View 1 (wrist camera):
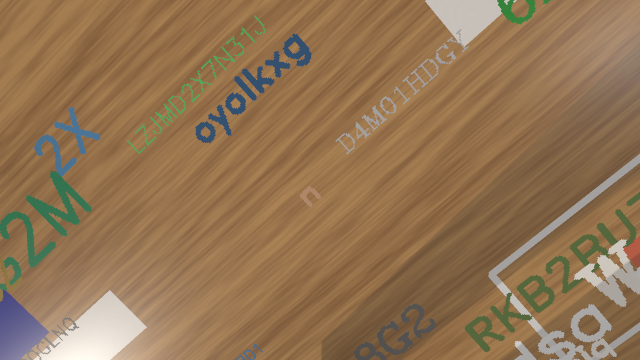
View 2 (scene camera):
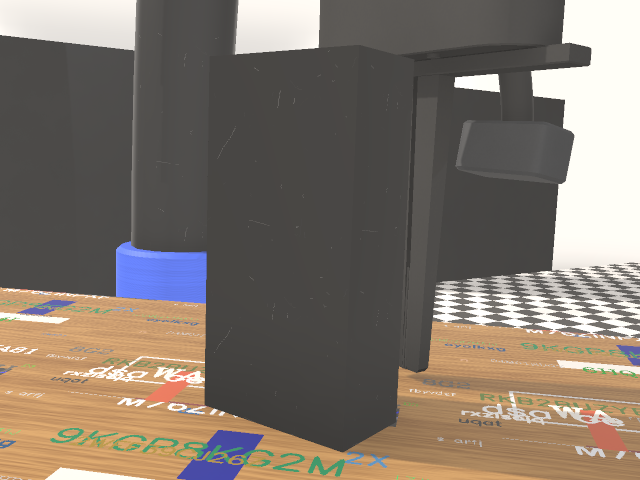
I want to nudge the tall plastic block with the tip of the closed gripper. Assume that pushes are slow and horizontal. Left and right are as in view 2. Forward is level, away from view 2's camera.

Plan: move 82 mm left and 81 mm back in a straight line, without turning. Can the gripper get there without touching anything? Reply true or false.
false
